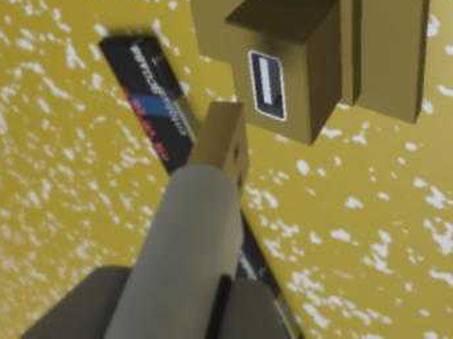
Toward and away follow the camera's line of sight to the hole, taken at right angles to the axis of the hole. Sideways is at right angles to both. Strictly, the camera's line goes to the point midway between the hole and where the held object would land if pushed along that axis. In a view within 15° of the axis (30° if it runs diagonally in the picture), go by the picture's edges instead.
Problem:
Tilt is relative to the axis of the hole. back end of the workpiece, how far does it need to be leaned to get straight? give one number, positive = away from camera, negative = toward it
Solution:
+14°

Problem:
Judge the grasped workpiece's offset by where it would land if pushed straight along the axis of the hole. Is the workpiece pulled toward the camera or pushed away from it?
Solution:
pulled

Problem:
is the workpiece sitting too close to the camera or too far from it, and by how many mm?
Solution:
too close to the camera, 4.0 mm

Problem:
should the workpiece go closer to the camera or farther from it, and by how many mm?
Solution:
farther from the camera, 4.0 mm

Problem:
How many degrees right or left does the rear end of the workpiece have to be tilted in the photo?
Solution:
16° left.
